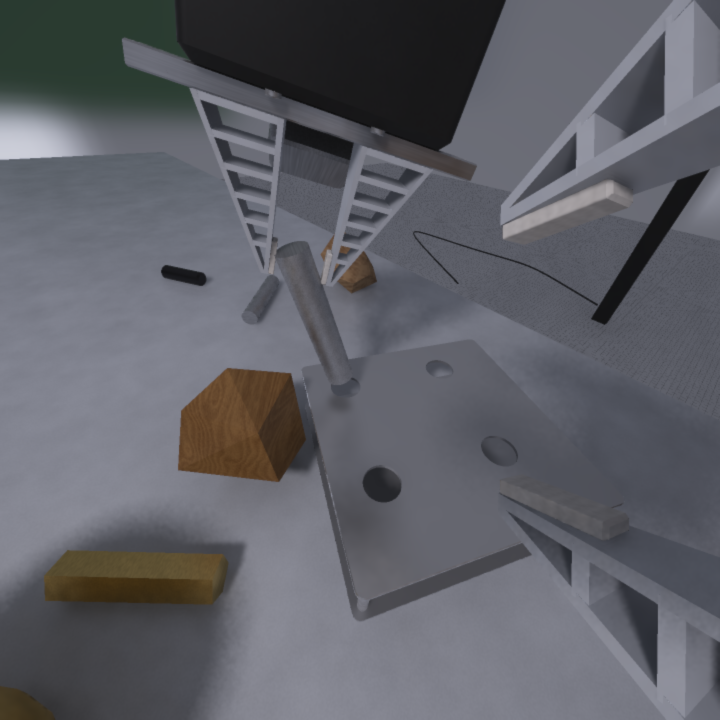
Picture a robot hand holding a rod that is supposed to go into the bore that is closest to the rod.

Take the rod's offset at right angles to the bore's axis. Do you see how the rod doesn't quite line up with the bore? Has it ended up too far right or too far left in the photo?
It's ended up too far left.
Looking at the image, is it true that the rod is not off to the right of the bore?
Yes
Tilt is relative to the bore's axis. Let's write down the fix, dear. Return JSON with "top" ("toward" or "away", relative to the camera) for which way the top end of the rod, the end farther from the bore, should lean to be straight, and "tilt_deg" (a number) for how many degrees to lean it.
{"top": "away", "tilt_deg": 2}
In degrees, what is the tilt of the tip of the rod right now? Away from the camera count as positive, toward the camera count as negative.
+2°
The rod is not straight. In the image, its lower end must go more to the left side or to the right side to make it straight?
left
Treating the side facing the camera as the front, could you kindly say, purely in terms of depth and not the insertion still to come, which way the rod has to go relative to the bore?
Toward the back
